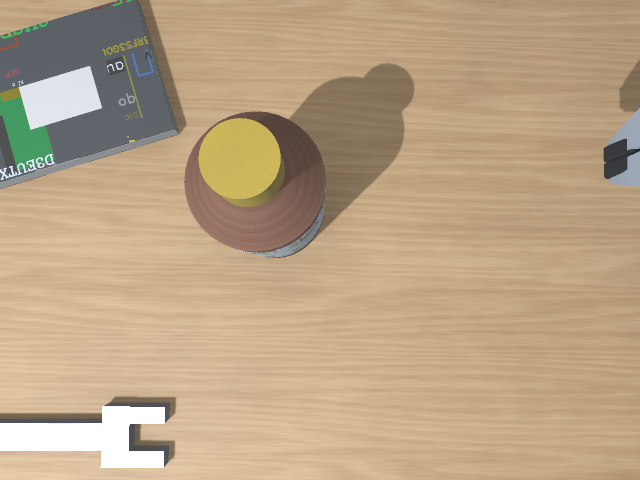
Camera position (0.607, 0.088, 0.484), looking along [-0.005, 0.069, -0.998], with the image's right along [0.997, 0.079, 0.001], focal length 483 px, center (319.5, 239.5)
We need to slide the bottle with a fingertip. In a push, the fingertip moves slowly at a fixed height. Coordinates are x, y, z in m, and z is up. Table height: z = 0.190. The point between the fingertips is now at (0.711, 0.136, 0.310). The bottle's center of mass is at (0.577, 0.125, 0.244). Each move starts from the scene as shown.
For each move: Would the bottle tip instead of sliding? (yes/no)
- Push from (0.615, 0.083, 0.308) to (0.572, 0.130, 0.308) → yes
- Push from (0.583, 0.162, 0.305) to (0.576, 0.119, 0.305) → yes
